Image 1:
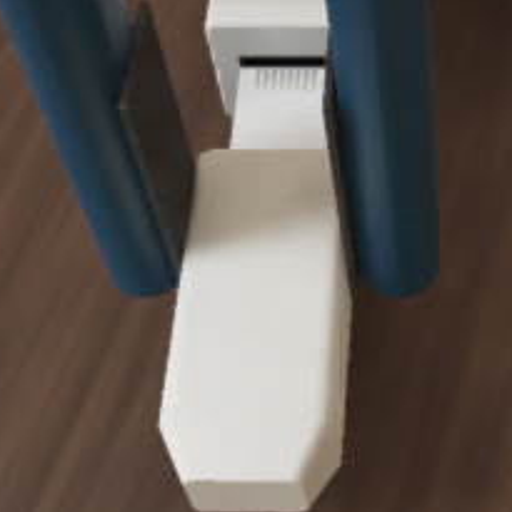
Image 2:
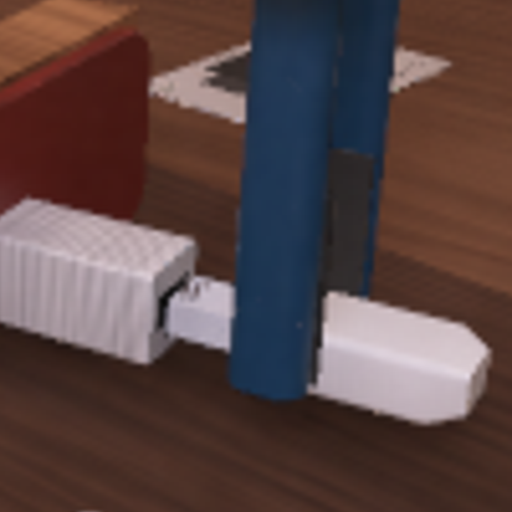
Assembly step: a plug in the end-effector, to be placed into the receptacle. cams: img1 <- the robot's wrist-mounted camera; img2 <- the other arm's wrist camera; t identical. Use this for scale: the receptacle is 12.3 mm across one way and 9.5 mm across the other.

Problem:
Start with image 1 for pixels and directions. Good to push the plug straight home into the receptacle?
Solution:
Yes. It's lined up and straight, so slide it straight in.
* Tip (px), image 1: (290, 84)
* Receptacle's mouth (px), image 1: (290, 74)
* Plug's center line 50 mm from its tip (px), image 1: (252, 439)
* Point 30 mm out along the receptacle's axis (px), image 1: (270, 271)
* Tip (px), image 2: (180, 304)
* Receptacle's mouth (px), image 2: (172, 302)
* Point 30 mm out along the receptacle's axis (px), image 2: (325, 342)
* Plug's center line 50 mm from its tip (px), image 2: (441, 373)
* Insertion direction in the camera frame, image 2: [-0.90, -0.21, 0.38]
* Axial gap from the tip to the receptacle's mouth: 0.16 cm
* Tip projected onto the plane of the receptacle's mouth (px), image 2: (173, 302)
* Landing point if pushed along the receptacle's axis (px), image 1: (291, 74)

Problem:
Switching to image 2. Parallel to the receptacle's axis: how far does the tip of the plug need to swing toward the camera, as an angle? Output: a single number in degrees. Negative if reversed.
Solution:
0
